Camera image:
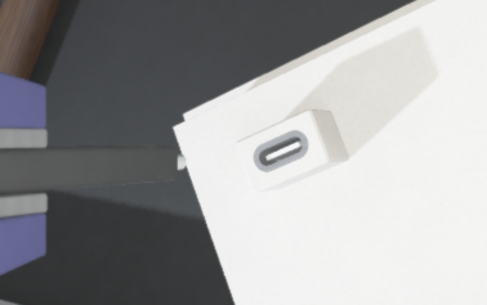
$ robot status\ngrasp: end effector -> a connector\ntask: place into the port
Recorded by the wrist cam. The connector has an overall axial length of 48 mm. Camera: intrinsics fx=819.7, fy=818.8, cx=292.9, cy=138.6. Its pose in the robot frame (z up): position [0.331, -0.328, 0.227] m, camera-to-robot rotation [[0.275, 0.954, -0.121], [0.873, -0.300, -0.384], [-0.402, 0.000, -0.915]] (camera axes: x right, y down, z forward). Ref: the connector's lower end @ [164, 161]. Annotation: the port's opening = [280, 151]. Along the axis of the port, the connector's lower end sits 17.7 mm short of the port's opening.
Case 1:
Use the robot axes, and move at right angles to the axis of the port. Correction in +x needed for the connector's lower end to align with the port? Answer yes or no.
yes

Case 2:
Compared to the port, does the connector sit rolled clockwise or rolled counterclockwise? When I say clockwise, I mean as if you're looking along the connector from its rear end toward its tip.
clockwise

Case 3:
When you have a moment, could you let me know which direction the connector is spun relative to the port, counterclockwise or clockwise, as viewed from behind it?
Clockwise

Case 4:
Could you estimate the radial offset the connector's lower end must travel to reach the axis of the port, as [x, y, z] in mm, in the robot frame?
[2.3, 11.9, 0.0]

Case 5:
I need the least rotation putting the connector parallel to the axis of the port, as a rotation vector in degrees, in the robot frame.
[0, 0, 0]

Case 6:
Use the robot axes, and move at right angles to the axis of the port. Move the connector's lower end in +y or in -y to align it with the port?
+y

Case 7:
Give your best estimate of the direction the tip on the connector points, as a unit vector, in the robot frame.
[0.00, 0.00, -1.00]

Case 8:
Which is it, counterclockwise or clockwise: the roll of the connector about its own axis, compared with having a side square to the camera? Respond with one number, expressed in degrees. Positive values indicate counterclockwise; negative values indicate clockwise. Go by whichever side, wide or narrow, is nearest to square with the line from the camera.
-2.8

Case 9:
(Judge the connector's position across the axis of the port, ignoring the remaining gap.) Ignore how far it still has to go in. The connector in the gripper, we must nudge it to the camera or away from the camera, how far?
To the camera, 12.1 mm.

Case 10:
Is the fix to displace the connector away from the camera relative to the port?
No

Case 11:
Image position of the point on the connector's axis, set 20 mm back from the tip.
[84, 164]

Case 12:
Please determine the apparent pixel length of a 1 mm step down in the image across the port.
5.8

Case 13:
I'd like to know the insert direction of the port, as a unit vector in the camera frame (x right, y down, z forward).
[0.40, 0.00, 0.92]

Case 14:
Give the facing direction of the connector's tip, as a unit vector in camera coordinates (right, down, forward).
[0.40, 0.00, 0.92]

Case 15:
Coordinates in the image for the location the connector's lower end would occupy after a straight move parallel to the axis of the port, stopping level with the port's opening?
[218, 158]

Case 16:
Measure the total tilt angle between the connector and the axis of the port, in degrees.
0.0
